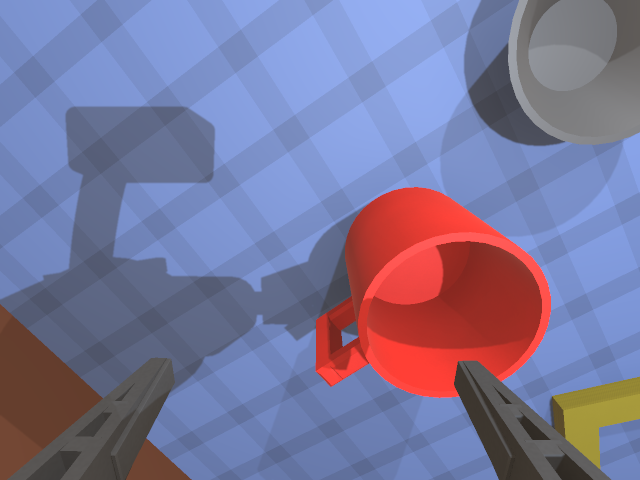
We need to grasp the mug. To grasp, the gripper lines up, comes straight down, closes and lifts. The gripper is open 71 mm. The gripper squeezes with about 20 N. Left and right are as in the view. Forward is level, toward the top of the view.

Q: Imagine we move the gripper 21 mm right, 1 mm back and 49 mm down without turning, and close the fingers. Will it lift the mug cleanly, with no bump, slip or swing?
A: No.
